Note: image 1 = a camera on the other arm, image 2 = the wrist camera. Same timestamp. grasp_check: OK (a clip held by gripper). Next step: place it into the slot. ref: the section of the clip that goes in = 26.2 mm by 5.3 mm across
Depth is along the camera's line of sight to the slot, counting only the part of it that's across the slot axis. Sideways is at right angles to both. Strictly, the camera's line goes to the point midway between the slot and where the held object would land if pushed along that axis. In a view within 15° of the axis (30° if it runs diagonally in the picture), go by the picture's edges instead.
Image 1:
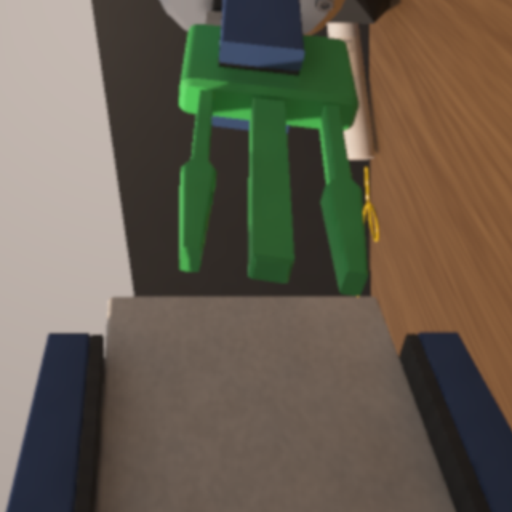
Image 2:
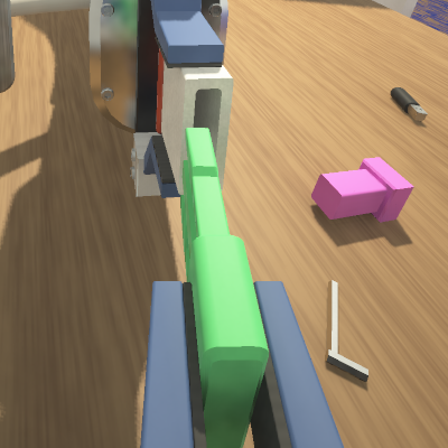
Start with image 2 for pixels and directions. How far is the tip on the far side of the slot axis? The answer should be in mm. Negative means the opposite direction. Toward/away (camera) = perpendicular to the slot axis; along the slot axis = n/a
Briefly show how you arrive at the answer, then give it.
Image 2: tip at (193, 167), slot at (205, 138)
Image 1: tip at (270, 271), slot at (240, 327)
Let g be the gap along the axis, d the offset away from image 2's camera, and s the offset to the right in image 2
s ≈ -5.1 mm
In image 2 it looks 4.9 mm out along the axis: 0.58 g + 0.81 d + 0.03 s = 4.9
In image 1 it looks 5.7 mm out along the axis: 0.85 g - 0.28 d - 0.45 s = 5.7
Solving: g = 4.9 mm, d = 2.7 mm
Answer: +2.7
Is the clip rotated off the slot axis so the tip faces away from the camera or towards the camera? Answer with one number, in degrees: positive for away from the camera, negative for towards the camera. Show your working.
Tip at (193, 167)
30 mm back along its center line: (210, 295)
If it were straight, that would be at (233, 276)
The difference has a component of 11.7 px away from the camera
At about 4.24 px/mm, that's 11.7 / 4.24 = 2.8 mm
Its back end leans asin(2.8 / 30) = 5° that way, so its tip points towards the camera
Answer: -5
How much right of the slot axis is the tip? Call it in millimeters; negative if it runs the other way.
-5.1
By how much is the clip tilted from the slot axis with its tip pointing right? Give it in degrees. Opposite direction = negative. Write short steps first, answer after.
Tip at (193, 167)
30 mm back along its center line: (210, 295)
If it were straight, that would be at (233, 276)
The difference has a component of 28.7 px left
At about 5.86 px/mm, that's 28.7 / 5.86 = 4.9 mm
Its back end leans asin(4.9 / 30) = 9° that way, so its tip points right
Answer: +9
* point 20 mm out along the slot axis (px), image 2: (229, 193)
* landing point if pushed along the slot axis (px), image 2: (189, 154)
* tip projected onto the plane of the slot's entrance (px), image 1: (278, 308)
